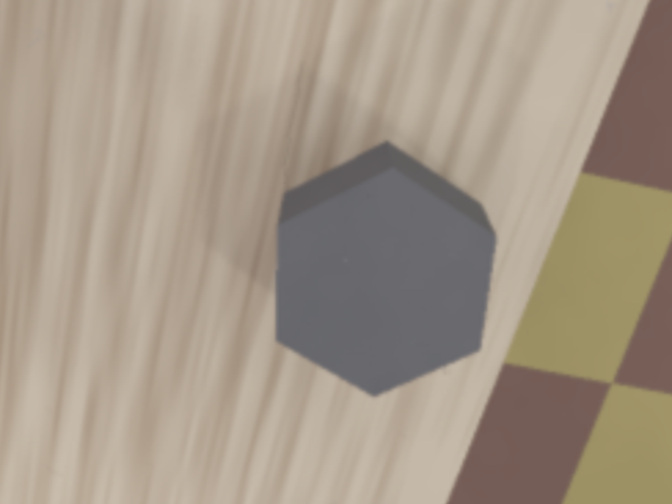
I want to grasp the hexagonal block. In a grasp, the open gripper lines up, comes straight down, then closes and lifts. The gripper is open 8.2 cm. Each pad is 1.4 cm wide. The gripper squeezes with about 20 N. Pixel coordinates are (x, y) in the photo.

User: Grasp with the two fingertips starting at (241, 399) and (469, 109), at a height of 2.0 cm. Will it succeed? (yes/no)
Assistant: yes
